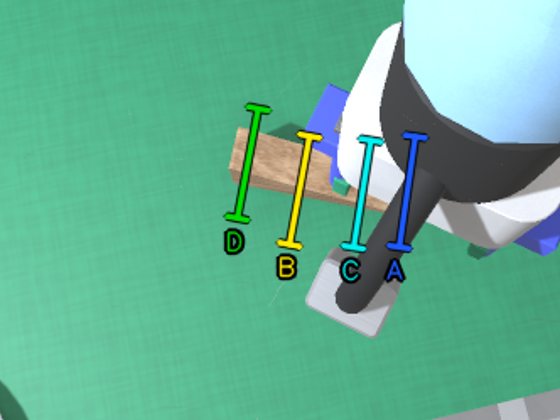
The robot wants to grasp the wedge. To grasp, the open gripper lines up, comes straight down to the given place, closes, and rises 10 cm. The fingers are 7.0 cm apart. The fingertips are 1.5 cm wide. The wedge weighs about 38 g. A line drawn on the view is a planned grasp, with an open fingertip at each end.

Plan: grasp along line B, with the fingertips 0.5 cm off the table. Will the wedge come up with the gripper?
Yes
